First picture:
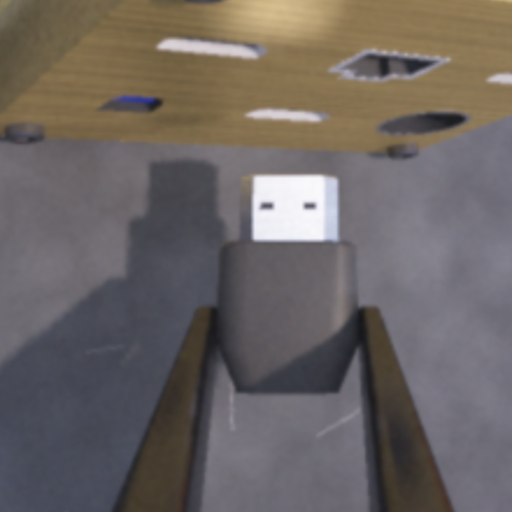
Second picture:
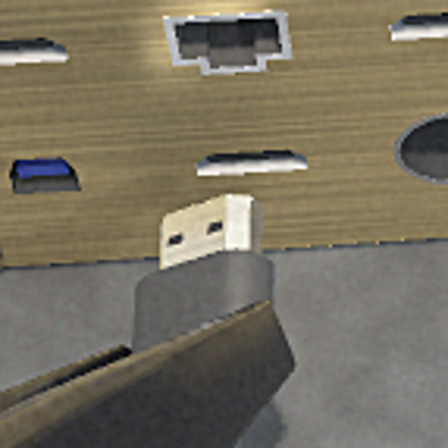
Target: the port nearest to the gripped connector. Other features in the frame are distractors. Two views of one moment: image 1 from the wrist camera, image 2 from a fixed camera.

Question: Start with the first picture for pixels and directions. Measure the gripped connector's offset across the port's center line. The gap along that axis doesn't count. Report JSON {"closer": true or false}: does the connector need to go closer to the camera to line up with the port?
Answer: {"closer": false}
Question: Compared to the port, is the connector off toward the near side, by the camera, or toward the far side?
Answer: Toward the near side, 8.0 mm.
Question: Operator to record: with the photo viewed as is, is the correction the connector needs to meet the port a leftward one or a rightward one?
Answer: Rightward
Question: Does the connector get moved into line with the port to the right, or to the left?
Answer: right
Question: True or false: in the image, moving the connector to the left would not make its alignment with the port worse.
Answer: False
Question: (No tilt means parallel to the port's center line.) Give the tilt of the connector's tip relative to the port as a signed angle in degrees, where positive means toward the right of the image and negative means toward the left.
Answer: +5°
